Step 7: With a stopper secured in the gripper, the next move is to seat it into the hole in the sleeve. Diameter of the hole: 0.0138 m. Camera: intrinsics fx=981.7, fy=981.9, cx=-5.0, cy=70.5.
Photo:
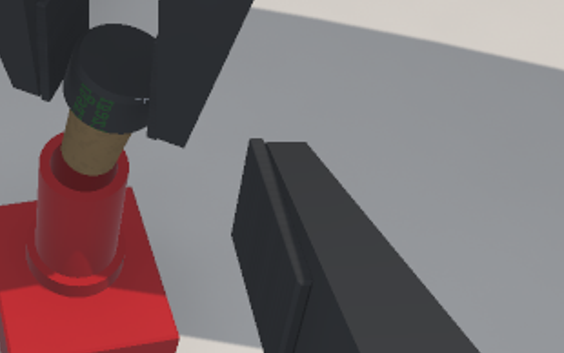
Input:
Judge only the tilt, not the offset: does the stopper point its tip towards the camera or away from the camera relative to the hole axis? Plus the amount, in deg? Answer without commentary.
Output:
away, 2 deg

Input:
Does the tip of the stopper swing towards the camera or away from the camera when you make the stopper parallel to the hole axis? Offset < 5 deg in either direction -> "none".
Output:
none

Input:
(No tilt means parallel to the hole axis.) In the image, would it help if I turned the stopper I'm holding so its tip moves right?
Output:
Yes
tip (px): [89, 151]
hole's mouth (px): [84, 163]
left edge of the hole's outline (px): [50, 160]
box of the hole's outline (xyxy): [50, 137, 117, 191]
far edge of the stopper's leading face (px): [91, 128]
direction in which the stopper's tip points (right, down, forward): [-0.13, 0.61, 0.78]
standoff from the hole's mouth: 4 mm
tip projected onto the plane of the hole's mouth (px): [87, 164]
